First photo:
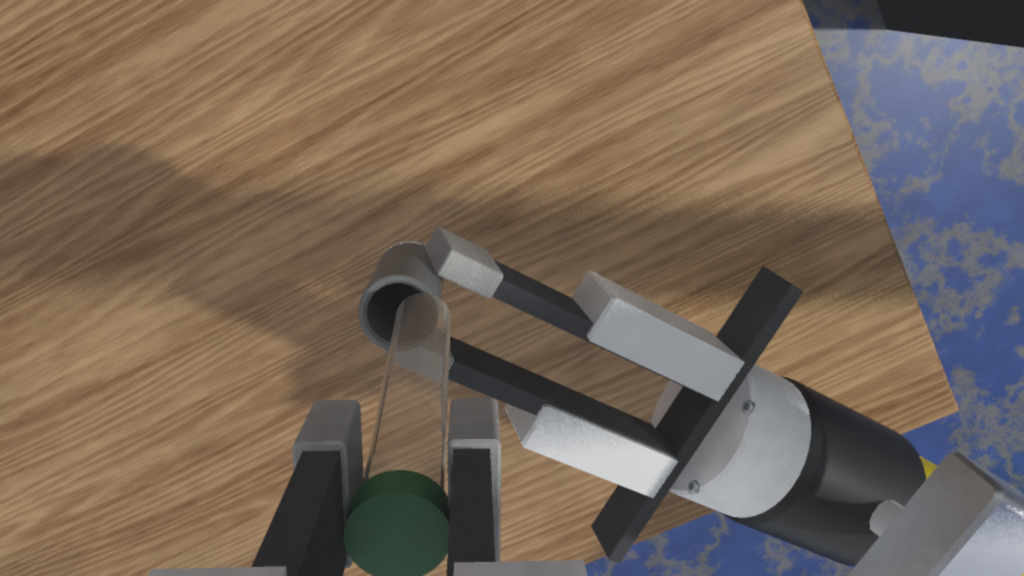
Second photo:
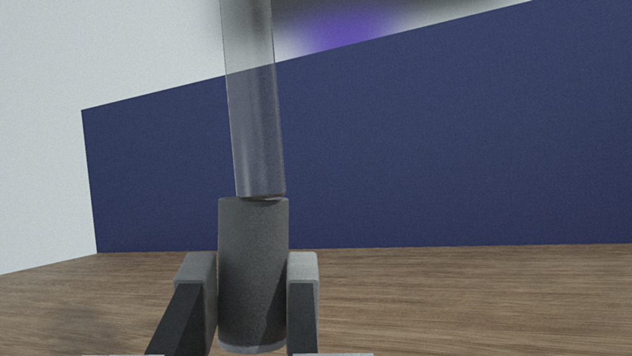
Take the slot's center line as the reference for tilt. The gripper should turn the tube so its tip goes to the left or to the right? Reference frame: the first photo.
So the tip goes to the right.

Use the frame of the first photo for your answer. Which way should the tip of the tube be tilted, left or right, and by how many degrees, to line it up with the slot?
Right, 2 degrees

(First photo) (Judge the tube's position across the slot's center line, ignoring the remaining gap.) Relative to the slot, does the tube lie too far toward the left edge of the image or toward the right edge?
It lies too far toward the right edge.

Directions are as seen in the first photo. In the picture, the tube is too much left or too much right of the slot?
Too much right

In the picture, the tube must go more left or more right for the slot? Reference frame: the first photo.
More left

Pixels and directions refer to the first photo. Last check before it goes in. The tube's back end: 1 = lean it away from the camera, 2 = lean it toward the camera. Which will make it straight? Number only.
2

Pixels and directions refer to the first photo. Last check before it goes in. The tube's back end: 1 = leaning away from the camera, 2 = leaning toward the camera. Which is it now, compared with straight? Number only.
1

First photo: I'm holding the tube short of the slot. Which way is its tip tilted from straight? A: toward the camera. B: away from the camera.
A
